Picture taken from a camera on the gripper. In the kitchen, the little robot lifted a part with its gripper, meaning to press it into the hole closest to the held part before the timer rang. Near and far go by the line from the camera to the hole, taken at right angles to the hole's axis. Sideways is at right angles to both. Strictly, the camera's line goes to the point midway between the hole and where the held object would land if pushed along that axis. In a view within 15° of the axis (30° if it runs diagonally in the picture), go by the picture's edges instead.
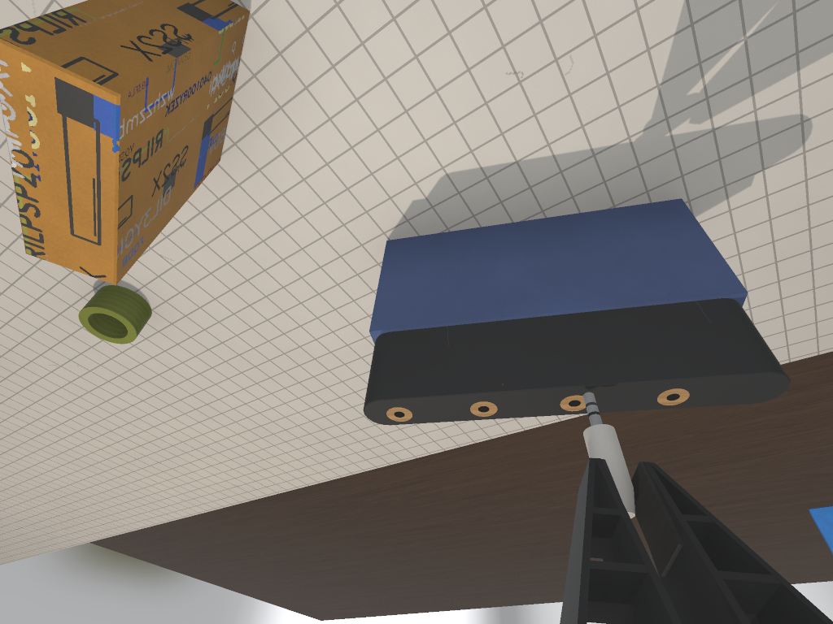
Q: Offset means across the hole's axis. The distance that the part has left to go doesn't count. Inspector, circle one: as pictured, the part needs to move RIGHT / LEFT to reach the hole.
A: Left
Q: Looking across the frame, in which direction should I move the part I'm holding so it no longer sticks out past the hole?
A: To the left.
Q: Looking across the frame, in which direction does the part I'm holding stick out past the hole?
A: To the right.
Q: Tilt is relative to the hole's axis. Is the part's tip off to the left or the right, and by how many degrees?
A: The left, 2°
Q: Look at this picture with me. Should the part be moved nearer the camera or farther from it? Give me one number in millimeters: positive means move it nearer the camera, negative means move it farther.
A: -8.0 mm
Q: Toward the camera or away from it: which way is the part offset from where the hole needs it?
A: Toward
